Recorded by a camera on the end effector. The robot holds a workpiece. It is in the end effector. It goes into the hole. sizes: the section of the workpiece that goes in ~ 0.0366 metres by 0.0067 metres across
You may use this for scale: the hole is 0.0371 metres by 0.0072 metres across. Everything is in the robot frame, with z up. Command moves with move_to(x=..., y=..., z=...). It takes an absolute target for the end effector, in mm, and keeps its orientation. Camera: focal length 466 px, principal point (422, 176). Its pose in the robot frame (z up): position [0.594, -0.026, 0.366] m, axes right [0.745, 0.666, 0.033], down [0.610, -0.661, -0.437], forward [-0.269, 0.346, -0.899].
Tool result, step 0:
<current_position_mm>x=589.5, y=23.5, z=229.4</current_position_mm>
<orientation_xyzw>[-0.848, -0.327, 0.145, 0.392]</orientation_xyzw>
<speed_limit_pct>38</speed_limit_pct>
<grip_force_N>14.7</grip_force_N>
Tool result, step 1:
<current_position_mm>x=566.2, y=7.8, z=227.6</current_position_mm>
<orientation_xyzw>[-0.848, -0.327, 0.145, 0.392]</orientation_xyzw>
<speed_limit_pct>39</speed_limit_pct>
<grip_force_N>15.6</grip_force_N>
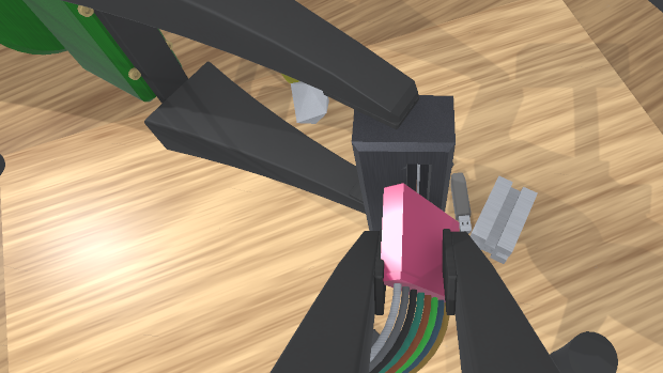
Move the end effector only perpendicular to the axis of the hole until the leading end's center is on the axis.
move_to(x=564.6, y=6.4, z=228.7)
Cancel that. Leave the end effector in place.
move_to(x=566.2, y=7.8, z=227.6)
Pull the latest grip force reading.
15.6 N
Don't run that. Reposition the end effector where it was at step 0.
move_to(x=589.5, y=23.5, z=229.4)
